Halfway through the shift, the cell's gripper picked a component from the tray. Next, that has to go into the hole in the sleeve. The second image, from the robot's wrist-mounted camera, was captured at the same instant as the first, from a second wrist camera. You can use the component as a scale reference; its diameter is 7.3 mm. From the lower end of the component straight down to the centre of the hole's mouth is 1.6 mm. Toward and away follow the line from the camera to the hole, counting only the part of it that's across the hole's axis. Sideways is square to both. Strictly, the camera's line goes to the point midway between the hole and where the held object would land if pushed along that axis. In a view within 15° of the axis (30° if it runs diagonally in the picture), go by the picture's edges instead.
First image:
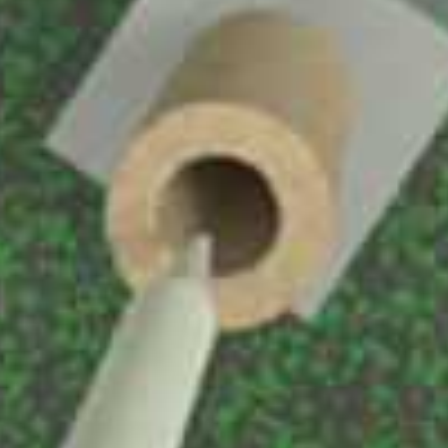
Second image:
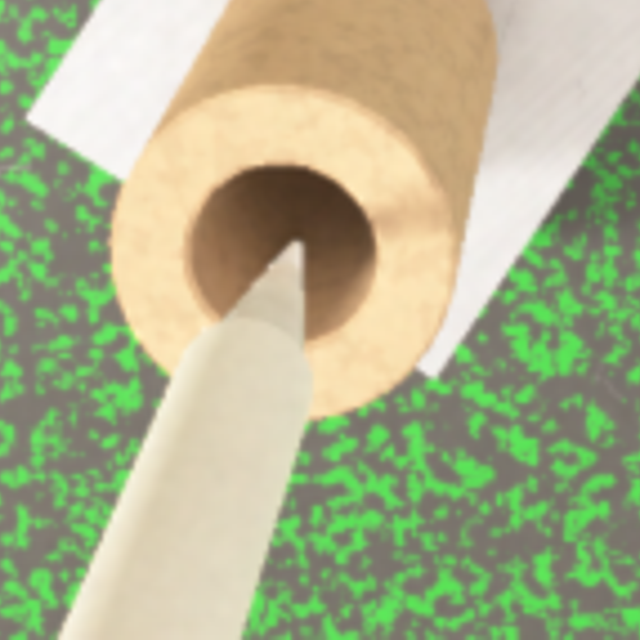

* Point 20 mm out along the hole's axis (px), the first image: (181, 311)
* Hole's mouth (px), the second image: (282, 256)
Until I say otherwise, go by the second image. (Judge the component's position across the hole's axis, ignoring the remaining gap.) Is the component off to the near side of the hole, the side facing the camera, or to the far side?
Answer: near
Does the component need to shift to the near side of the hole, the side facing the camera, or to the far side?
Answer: far
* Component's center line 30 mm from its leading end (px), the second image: (198, 512)
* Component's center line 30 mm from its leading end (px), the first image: (140, 400)
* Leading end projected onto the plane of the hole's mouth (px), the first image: (206, 231)
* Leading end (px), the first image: (203, 238)
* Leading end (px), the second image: (295, 247)
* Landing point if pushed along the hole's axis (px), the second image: (299, 236)
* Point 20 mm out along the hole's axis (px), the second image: (221, 418)
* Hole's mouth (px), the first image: (217, 217)
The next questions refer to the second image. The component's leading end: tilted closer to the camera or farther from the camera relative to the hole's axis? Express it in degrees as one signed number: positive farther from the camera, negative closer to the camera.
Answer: 0
